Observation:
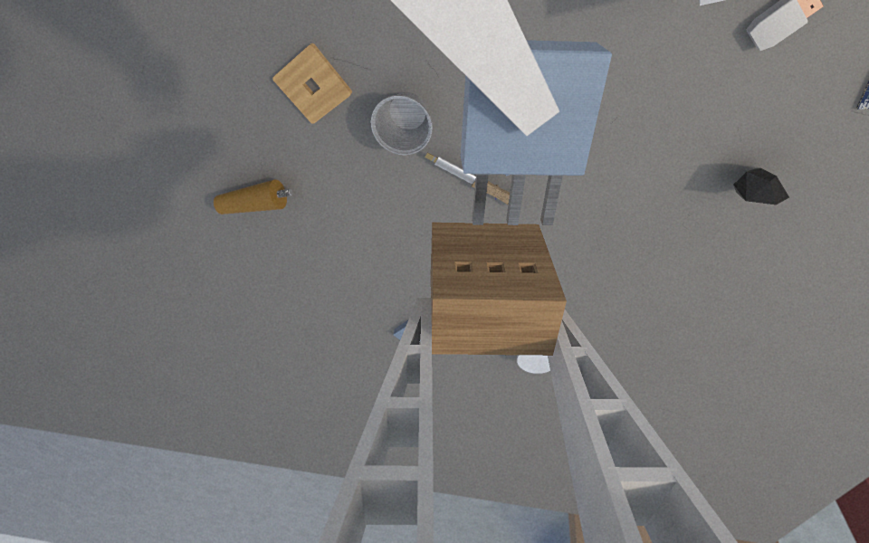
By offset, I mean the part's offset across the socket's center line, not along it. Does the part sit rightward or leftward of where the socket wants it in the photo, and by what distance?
Rightward, 2.3 mm
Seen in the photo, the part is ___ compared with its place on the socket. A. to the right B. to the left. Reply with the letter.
A
